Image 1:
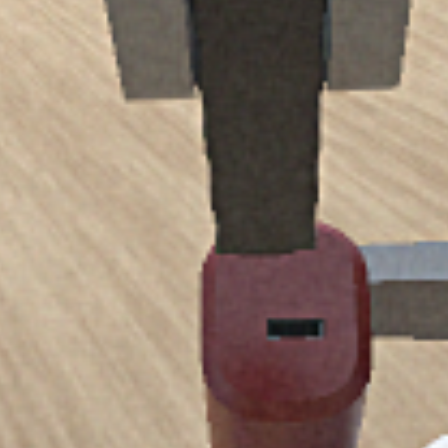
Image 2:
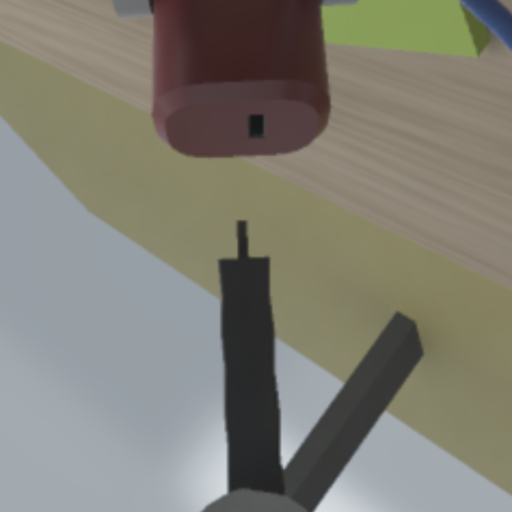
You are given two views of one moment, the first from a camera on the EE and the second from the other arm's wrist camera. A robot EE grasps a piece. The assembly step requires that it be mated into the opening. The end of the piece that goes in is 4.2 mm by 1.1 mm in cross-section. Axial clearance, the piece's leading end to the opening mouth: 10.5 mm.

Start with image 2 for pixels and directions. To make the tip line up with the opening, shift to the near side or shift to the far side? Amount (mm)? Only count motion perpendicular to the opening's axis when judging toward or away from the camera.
Near side, 2 mm
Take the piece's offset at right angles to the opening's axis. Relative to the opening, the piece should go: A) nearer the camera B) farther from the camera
A
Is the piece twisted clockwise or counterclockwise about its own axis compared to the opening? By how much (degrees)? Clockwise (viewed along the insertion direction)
0 degrees
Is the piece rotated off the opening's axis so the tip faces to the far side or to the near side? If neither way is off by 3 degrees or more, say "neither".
neither
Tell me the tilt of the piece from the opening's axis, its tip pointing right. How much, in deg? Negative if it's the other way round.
-1
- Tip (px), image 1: (265, 249)
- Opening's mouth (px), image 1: (295, 328)
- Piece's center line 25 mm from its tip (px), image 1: (259, 57)
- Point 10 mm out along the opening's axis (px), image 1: (298, 274)
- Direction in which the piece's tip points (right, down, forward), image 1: [0.07, 0.28, 0.96]
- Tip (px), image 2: (241, 227)
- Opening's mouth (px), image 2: (256, 126)
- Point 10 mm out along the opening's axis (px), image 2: (261, 213)
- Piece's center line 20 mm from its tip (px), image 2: (252, 425)
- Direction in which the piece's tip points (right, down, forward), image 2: [-0.03, -0.93, 0.36]
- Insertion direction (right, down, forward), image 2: [-0.02, -0.93, 0.37]
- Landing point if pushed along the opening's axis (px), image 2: (238, 139)
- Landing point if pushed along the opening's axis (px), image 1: (265, 308)
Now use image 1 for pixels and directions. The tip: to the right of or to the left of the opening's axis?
Left
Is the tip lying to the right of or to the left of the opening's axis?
Left
